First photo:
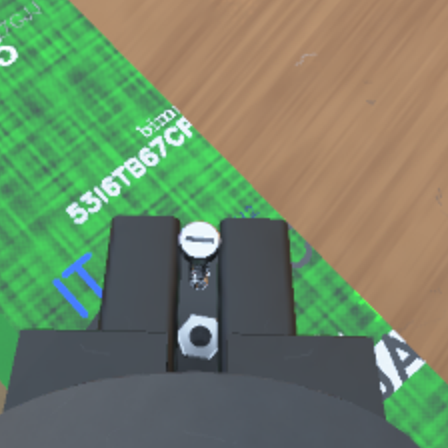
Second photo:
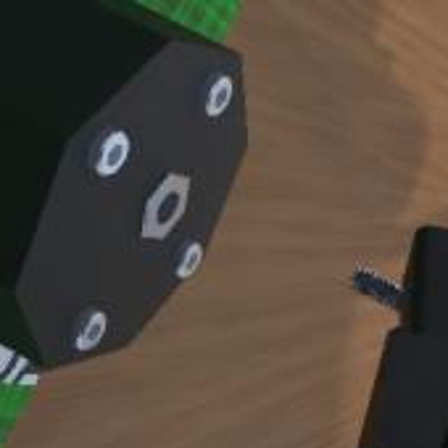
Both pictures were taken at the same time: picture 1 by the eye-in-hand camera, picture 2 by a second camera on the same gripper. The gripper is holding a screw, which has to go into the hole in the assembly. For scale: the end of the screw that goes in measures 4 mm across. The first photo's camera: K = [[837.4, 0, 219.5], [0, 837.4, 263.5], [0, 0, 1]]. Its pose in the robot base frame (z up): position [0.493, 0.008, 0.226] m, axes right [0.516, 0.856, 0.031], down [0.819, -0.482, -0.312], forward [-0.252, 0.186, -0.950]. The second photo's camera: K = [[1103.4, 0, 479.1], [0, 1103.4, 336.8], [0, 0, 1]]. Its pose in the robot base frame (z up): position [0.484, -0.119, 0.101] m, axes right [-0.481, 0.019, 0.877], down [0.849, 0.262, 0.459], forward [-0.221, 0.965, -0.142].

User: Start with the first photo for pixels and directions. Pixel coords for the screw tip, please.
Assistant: (198, 281)

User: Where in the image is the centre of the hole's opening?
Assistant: (200, 336)

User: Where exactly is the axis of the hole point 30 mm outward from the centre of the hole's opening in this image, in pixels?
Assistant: (201, 303)

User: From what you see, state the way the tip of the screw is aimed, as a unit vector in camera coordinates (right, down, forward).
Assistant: [-0.03, 0.31, 0.95]

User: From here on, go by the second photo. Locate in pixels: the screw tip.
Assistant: (356, 277)

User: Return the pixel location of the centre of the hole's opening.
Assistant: (167, 208)

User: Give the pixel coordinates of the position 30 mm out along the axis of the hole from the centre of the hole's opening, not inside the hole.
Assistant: (340, 299)

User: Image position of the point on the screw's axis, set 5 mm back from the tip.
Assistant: (385, 292)

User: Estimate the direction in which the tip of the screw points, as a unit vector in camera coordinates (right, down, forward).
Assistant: [-0.88, -0.46, 0.14]

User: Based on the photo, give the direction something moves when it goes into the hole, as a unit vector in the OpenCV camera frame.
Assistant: [-0.88, -0.46, 0.14]

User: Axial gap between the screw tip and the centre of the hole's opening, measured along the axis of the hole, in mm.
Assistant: 30 mm

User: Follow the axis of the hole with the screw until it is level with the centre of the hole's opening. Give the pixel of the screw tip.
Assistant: (187, 188)

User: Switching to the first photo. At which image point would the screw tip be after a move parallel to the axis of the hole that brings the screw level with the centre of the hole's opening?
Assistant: (197, 316)

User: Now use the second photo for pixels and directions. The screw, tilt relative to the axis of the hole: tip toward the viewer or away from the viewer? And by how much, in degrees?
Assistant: 0.0°

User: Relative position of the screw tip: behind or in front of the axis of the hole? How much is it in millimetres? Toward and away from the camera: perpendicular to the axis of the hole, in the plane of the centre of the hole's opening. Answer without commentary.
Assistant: 3 mm behind

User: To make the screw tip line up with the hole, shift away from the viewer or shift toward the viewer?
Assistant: toward

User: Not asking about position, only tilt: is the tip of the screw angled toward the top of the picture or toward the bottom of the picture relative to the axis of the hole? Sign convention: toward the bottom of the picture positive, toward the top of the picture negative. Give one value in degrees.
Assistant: 0.0

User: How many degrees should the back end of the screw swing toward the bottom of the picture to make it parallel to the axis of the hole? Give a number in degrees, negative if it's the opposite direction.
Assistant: 0.0

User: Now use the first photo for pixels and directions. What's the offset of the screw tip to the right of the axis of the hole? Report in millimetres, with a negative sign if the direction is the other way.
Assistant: -1
